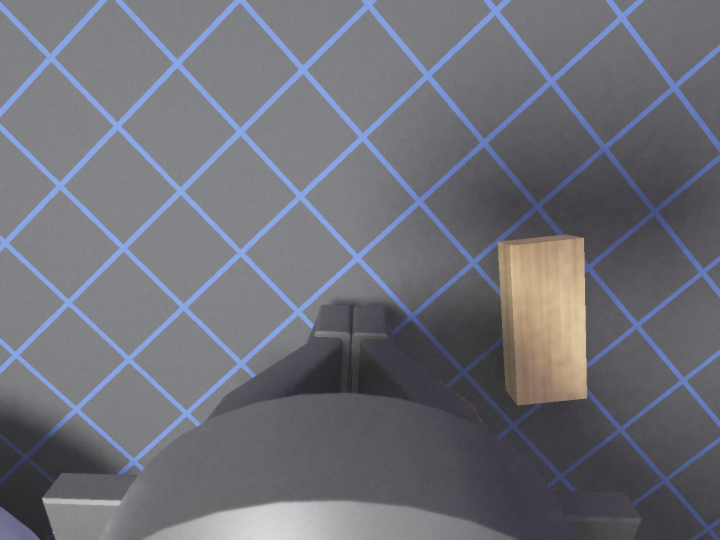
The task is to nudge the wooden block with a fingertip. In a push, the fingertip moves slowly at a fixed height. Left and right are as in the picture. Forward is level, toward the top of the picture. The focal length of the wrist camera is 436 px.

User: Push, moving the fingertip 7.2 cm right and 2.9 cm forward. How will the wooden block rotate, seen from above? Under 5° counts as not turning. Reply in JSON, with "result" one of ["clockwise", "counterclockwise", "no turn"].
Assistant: {"result": "clockwise"}

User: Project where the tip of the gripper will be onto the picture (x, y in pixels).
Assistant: (588, 246)

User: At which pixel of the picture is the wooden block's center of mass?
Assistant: (541, 319)

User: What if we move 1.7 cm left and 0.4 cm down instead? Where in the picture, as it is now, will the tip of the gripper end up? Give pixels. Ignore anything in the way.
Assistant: (297, 335)

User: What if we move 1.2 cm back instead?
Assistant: (351, 375)
